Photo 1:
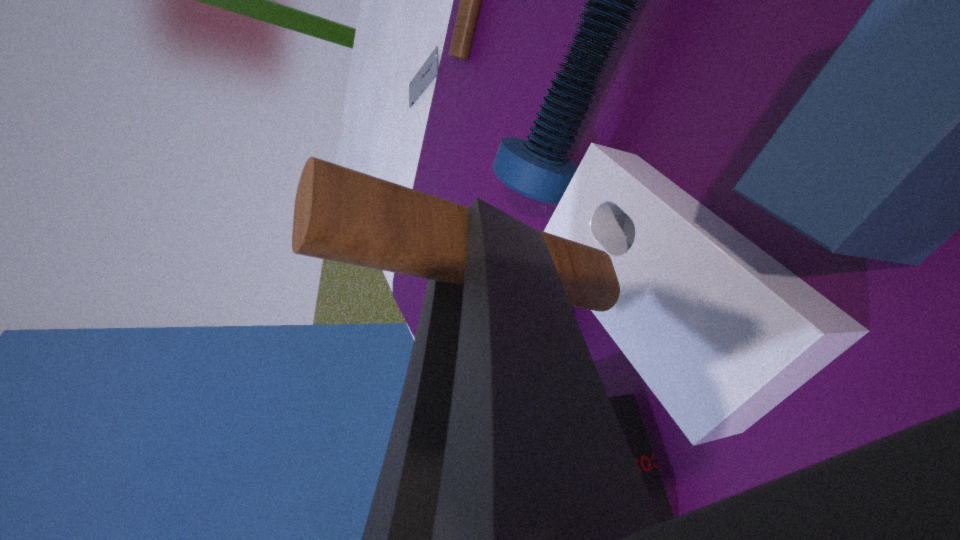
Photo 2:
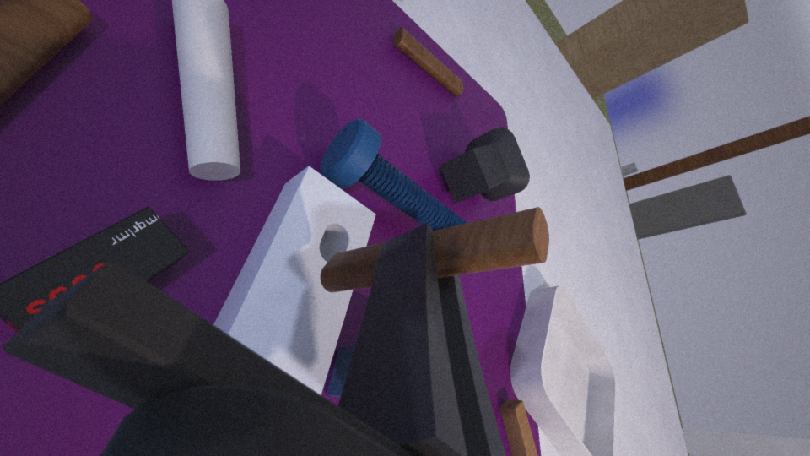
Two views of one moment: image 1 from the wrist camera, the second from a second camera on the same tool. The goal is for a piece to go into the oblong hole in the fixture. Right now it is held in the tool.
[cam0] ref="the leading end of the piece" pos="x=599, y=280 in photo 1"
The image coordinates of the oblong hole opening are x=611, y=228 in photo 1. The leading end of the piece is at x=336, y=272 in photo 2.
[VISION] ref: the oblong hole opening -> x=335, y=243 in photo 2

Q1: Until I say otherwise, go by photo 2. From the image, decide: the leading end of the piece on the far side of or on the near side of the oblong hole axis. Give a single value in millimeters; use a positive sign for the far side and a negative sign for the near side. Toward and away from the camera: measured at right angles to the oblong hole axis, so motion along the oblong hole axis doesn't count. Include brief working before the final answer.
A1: Photo 2: tip at x=336, y=272, oblong hole at x=335, y=243
Photo 1: tip at x=599, y=280, oblong hole at x=611, y=228
Let g be the gap along the axis, d the offset away from photo 2's camera, and s the offset downward in photo 2
s ≈ 11.7 mm
In photo 2 it looks -4.1 mm out along the axis: 0.6 g + 0.8 d - 0.05 s = -4.1
In photo 1 it looks 14.6 mm across the axis (down is positive): -0.96 d - 0.29 s = 14.6
Solving: g = 19.1 mm, d = -18.7 mm
Final answer: -18.7
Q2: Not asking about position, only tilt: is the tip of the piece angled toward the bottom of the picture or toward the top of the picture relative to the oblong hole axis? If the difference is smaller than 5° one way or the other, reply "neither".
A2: Up
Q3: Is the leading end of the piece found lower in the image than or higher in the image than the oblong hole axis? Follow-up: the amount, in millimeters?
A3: 11.7 mm lower
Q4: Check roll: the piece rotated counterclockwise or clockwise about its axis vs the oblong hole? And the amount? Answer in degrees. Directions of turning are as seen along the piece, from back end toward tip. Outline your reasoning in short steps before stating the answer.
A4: Across its tip, its midline runs from x=328, y=261 to x=343, y=282
Matched to the oblong hole, that would run from x=326, y=265 to x=345, y=278
So it's rolled about 22° clockwise
Final answer: 22° clockwise
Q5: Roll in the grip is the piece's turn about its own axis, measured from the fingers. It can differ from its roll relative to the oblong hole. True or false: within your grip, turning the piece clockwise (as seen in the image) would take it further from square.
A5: True
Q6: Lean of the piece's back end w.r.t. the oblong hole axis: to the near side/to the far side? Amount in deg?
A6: 7° to the far side
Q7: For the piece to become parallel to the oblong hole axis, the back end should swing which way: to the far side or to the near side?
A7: Near side
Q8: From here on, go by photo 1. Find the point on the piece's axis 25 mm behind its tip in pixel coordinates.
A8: x=533, y=263
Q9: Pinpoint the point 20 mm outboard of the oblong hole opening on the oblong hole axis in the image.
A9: x=564, y=222
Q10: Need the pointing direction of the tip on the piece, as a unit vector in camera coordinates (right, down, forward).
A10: [0.80, 0.18, 0.58]
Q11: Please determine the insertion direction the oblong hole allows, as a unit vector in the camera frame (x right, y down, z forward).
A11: [0.86, 0.05, 0.50]
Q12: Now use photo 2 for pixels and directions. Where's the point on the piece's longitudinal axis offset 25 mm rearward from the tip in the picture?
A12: x=385, y=262
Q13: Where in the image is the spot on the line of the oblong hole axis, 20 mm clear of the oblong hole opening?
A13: x=361, y=231
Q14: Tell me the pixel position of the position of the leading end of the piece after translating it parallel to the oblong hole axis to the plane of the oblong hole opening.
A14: x=311, y=280
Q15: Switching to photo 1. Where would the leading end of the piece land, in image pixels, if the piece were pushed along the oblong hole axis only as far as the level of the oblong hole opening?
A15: x=644, y=282
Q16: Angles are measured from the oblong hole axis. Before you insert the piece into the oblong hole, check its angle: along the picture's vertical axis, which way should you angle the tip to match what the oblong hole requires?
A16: Up
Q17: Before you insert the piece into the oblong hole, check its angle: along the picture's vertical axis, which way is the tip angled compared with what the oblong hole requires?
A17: Down
